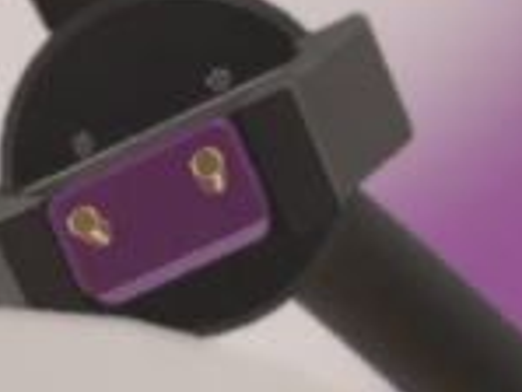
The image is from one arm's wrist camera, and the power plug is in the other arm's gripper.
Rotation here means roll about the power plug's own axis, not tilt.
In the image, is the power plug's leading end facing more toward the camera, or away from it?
Toward

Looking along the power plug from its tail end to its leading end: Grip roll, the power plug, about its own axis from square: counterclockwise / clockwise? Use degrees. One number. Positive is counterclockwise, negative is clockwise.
-1
